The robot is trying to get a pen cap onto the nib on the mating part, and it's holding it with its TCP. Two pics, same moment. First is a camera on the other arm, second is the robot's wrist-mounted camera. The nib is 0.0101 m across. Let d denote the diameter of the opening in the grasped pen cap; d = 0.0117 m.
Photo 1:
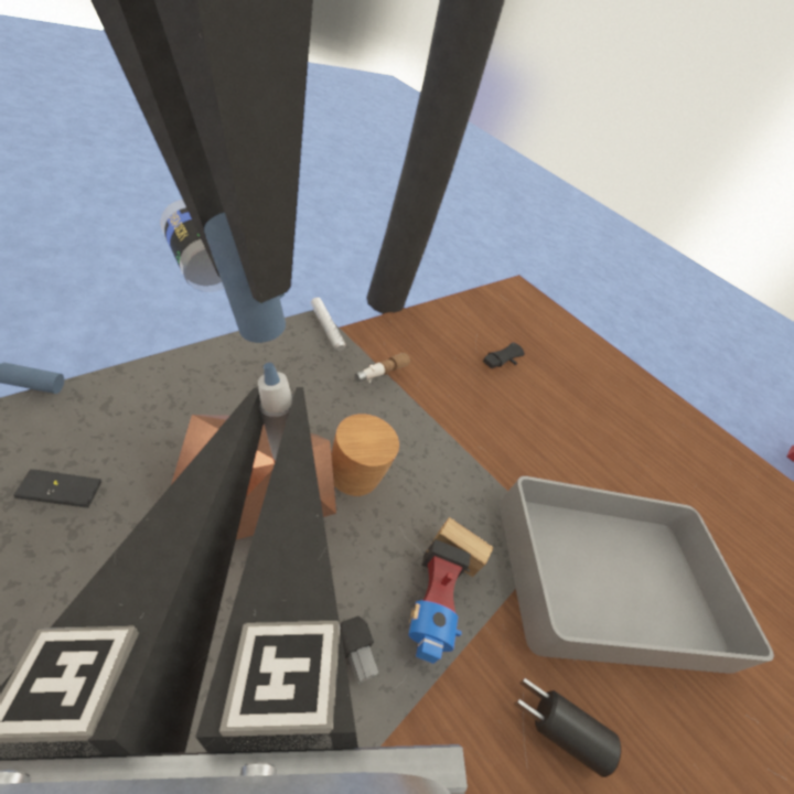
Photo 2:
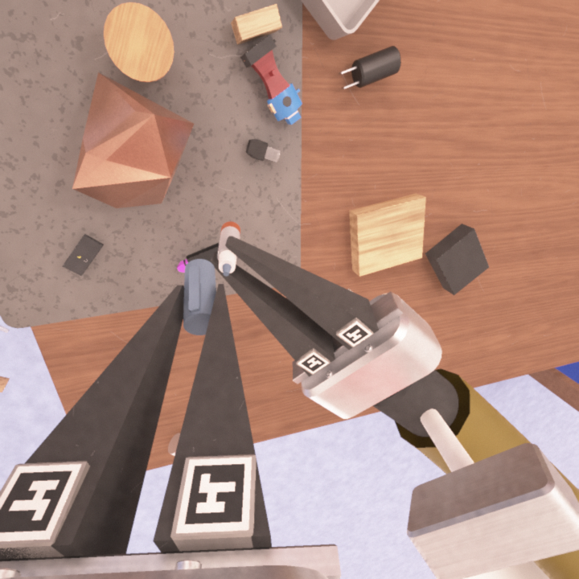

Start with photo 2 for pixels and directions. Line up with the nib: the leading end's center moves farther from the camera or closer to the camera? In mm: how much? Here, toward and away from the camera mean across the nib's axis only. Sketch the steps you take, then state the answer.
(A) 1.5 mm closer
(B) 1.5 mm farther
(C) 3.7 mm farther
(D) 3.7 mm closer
Photo 2: leading end at x=199, y=269, nib at x=226, y=274
Photo 1: leading end at x=262, y=326, nib at x=268, y=365
Let g be the gap along the axis, d the offset away from photo 2's camera, and s the offset to the right in photo 2
s ≈ -13.6 mm
In photo 2 it looks -0.6 mm out along the axis: 0.6 g + 0.8 d + 0.05 s = -0.6
In photo 1 it looks 12.6 mm out along the axis: 0.79 g - 0.12 d - 0.6 s = 12.6
Solving: g = 5.1 mm, d = -3.7 mm
Answer: C

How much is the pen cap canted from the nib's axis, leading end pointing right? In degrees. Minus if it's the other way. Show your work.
Leading end at x=199, y=269
30 mm back along its center line: x=200, y=313
If it were straight, that would be at x=191, y=309
The difference has a component of 9.9 px right
At about 2.3 px/mm, that's 9.9 / 2.3 = 4.3 mm
Its rear end leans asin(4.3 / 30) = 8° that way, so its leading end points left
Answer: -8

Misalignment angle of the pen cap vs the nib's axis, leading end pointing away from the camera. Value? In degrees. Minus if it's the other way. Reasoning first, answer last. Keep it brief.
If it were straight, the pen cap would be seen about 37° from end-on
It's seen about 41° from end-on
Its rear end leans 41 - 37 = 4° farther from the camera, so its leading end points closer to the camera
Answer: -4
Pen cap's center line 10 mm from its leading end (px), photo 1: x=255, y=303
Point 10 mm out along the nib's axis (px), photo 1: x=262, y=339
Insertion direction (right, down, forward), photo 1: [0.00, 0.73, 0.68]
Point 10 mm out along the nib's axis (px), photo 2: x=224, y=285
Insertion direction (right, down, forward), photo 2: [-0.07, -0.63, 0.78]
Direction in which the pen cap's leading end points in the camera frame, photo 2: [-0.19, -0.70, 0.69]
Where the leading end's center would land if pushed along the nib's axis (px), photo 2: x=201, y=264
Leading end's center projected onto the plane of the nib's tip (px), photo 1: x=265, y=339

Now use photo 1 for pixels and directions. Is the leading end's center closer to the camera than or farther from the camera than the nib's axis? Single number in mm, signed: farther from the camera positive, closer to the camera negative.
14.1

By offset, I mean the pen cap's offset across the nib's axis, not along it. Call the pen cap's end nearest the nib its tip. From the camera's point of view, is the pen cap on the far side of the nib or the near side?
The far side

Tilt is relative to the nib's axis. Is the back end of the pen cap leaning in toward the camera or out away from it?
toward

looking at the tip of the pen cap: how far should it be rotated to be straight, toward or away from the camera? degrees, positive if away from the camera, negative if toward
-9°
